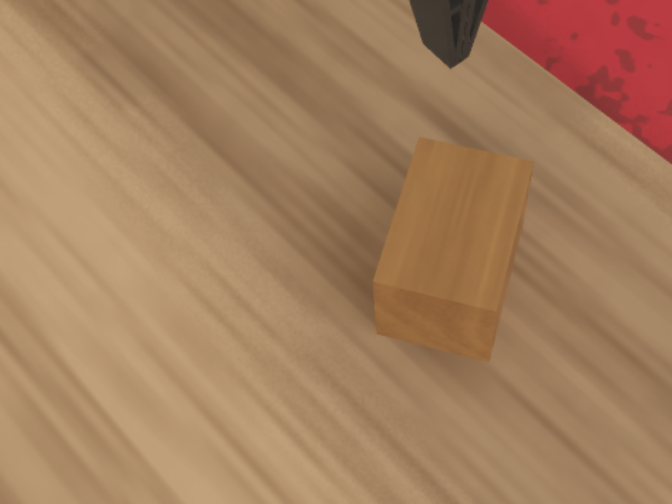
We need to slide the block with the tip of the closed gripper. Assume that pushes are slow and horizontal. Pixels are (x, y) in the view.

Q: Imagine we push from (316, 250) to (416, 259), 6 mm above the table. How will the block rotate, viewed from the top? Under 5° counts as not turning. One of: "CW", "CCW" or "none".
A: none
